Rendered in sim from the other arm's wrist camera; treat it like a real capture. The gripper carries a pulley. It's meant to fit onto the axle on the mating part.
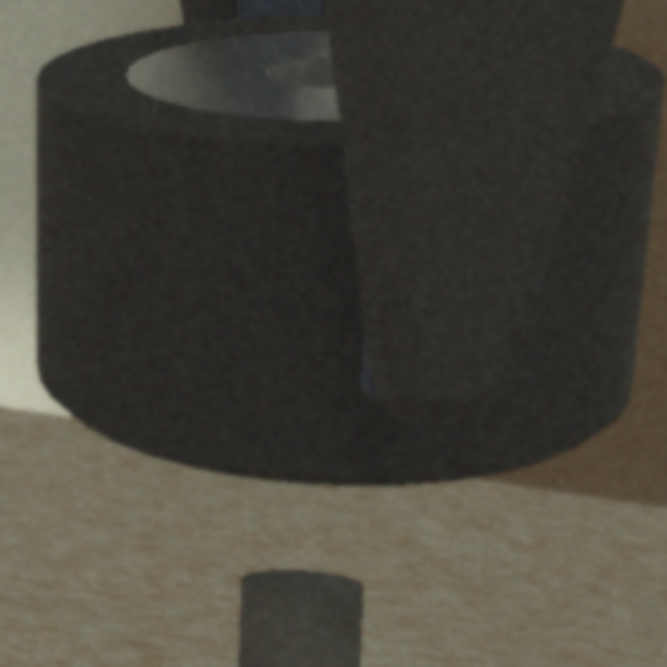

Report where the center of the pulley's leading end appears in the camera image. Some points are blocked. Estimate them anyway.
x=323, y=381

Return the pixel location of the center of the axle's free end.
x=302, y=582

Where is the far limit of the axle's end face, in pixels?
x=302, y=570

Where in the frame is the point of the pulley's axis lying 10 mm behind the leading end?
x=333, y=177

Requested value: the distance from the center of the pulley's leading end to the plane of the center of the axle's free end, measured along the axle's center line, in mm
9.5

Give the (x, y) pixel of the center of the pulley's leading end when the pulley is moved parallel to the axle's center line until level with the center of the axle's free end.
x=314, y=577

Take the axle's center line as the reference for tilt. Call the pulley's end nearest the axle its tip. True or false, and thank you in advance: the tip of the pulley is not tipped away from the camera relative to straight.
False

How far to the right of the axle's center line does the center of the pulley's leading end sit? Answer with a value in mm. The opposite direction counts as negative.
+0.6
